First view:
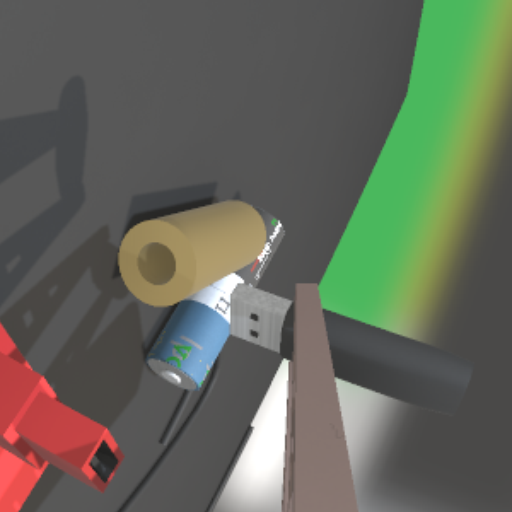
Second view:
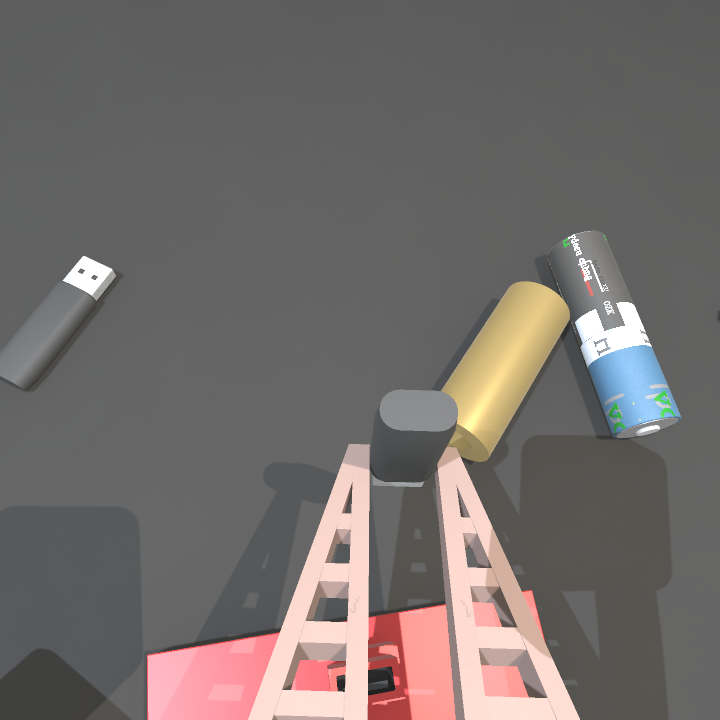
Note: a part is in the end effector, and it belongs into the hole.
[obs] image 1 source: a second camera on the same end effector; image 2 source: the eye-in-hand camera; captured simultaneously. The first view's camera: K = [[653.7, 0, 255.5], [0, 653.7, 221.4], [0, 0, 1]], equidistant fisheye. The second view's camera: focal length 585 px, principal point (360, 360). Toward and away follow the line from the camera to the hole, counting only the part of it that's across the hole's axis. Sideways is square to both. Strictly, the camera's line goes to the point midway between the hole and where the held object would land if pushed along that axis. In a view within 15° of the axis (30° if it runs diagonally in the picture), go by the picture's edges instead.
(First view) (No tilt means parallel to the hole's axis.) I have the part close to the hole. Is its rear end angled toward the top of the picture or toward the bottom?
Top

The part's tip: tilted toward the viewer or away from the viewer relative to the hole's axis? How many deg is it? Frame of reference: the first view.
Away, 3°

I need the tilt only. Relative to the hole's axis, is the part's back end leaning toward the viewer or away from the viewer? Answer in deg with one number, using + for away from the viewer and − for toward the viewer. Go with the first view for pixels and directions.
-3

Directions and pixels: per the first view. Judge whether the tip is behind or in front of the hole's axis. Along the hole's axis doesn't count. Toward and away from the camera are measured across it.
Behind

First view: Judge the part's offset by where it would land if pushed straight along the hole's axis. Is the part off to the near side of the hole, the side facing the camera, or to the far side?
far

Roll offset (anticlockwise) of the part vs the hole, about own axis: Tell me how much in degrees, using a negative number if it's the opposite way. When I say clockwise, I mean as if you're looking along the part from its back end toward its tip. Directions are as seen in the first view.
-10

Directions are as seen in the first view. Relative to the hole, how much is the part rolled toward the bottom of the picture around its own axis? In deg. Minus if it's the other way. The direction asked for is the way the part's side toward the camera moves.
-10
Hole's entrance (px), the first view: (104, 462)
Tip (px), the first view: (233, 308)
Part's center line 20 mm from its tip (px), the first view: (325, 341)
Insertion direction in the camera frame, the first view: [-0.90, -0.34, 0.27]
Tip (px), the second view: (397, 477)
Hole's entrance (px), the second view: (365, 683)
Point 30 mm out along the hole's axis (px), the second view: (380, 700)
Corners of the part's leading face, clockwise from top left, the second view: (372, 467), (421, 468), (422, 487), (372, 485)
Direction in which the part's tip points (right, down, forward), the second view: [-0.02, 0.41, 0.91]
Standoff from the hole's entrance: 1.7 mm
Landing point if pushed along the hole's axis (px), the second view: (396, 478)
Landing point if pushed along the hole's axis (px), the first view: (226, 305)

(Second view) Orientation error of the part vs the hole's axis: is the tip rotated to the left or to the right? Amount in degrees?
Right, 3°

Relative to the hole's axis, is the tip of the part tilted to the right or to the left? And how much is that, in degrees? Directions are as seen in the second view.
Right, 3°

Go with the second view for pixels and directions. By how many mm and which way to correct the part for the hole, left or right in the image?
7.7 mm left
